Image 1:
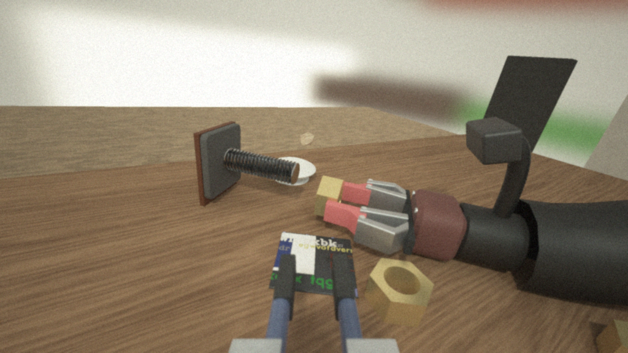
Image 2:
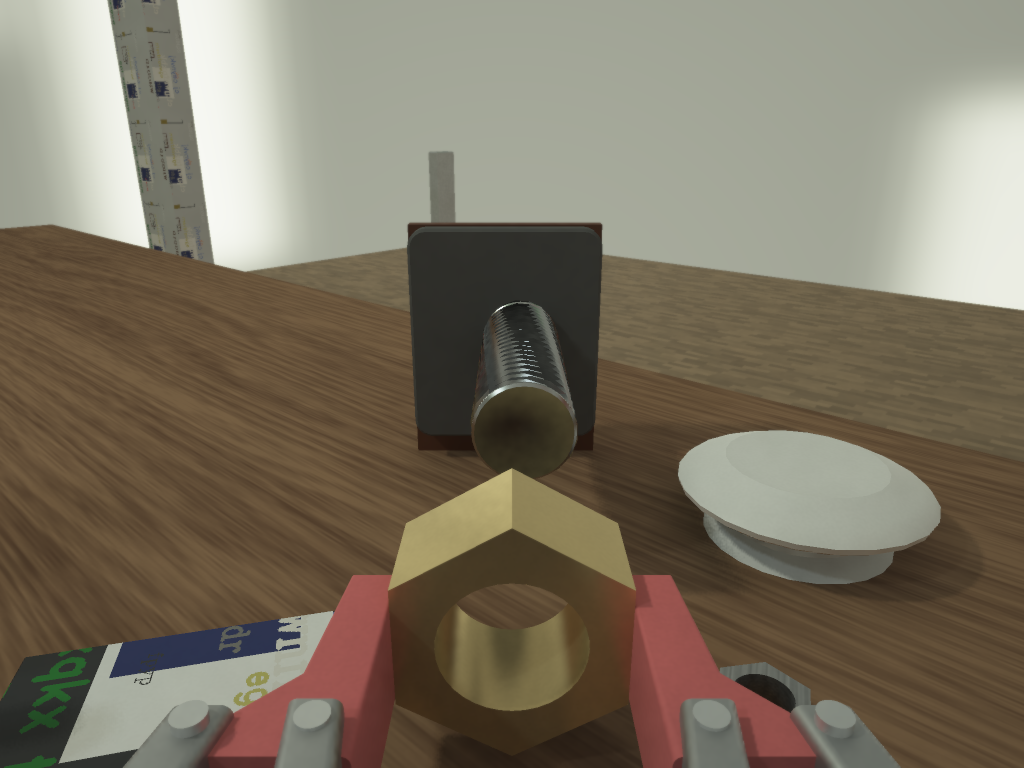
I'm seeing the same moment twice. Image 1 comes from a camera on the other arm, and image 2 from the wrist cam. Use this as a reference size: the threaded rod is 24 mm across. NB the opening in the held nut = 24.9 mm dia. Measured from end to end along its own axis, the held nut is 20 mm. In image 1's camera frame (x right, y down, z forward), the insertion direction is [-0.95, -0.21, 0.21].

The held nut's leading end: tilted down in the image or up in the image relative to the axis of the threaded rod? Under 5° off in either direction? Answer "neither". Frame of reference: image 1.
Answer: neither
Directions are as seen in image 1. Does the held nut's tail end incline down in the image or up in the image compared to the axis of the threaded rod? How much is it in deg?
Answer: 0°
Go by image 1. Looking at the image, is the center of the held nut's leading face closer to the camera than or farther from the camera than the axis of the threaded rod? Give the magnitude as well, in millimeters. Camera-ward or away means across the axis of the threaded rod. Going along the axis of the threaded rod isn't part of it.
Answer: 5 mm farther
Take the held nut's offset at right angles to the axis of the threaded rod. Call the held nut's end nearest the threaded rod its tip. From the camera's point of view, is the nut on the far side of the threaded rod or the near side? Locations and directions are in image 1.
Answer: The far side
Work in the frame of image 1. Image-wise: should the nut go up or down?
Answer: Up
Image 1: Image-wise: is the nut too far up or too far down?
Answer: Too far down
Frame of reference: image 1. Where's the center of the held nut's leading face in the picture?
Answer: (320, 195)
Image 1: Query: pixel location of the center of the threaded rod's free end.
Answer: (296, 173)
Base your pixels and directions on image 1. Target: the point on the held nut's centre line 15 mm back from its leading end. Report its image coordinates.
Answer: (334, 198)
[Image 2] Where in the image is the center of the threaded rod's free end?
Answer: (524, 433)
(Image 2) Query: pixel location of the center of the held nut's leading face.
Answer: (511, 574)
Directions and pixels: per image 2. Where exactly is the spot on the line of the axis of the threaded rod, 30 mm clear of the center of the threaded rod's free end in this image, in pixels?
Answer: (527, 501)
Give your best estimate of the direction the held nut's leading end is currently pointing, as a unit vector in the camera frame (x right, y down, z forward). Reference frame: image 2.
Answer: [0.00, -0.33, 0.94]
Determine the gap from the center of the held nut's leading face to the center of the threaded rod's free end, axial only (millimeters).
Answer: 28
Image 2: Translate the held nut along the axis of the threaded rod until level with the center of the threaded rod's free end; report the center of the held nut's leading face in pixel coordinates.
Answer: (511, 501)
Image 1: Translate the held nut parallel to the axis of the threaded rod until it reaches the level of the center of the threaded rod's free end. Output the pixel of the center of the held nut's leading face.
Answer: (294, 188)
